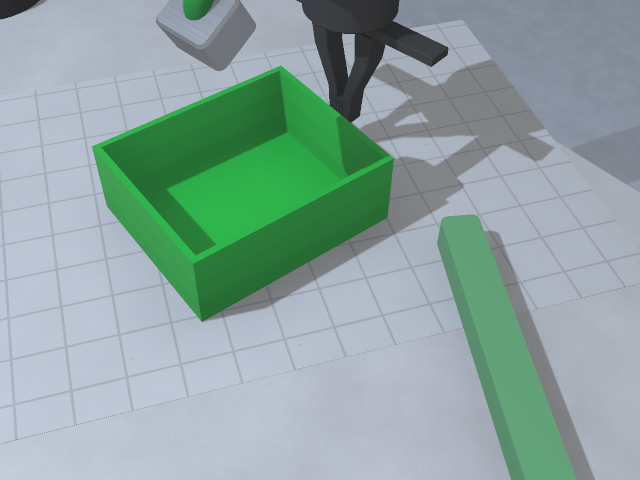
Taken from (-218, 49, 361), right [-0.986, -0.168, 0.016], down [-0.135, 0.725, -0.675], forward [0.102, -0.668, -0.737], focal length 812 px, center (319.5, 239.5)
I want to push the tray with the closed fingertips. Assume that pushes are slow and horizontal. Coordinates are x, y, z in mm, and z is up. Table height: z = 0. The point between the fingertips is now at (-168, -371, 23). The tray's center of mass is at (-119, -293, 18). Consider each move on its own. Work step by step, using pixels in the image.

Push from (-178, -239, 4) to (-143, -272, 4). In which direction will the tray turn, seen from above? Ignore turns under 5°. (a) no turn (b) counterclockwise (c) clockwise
Center of mass: (245, 191)
Path: (326, 287) to (277, 237)
Looking along the push, its line passes 1 mm right of the center of mass.
That leaves almost no lever to turn it.
Answer: a

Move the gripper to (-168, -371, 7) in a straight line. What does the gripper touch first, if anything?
Path of the gripper's tip: (344, 115) to (344, 133)
Height above the table: 23 mm to 7 mm
Nothing is in the way.
Answer: Nothing
